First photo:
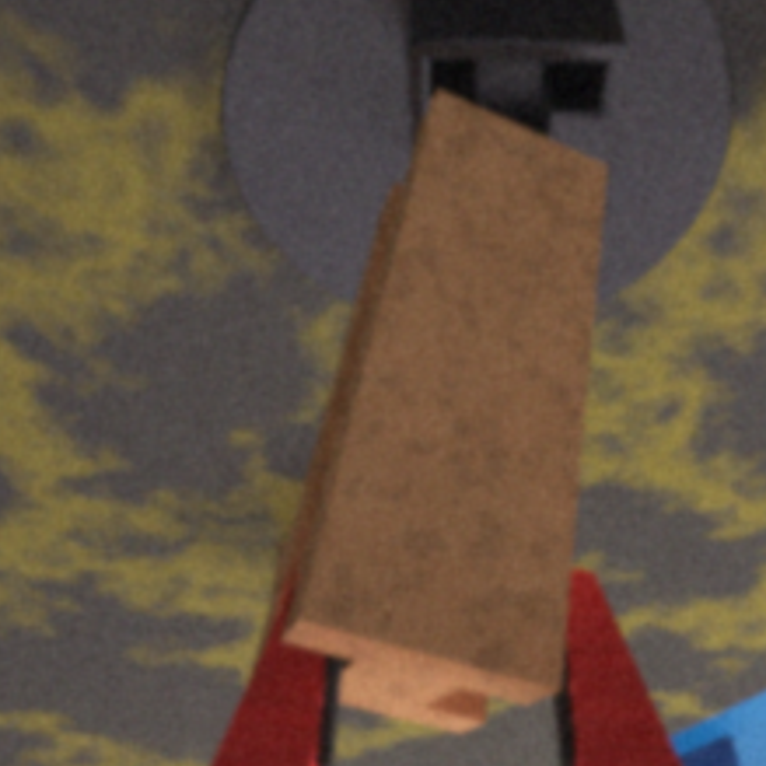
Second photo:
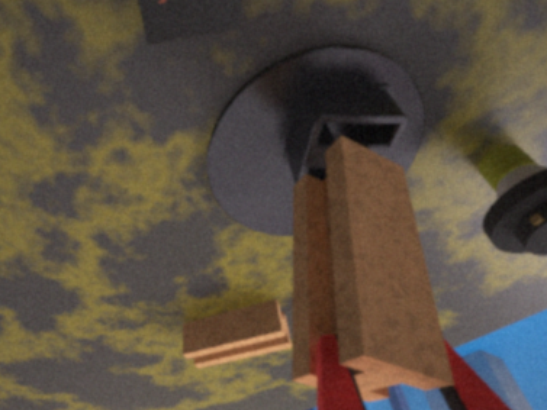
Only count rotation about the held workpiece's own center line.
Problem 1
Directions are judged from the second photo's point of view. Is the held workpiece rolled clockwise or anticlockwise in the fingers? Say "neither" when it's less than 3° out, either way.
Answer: Clockwise

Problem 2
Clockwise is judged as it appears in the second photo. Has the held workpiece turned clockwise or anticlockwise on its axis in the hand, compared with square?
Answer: Clockwise

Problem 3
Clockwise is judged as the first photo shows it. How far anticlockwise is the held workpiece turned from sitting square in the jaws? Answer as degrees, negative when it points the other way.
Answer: -21
